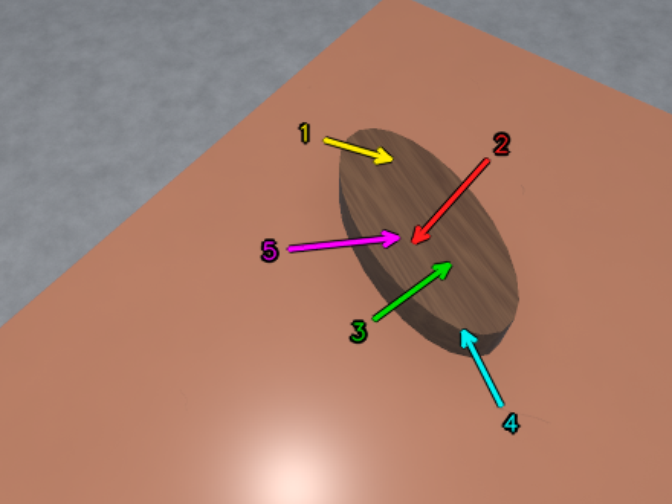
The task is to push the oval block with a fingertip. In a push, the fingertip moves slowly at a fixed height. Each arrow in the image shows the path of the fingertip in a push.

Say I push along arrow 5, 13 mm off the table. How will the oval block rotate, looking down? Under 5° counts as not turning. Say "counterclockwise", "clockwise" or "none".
none
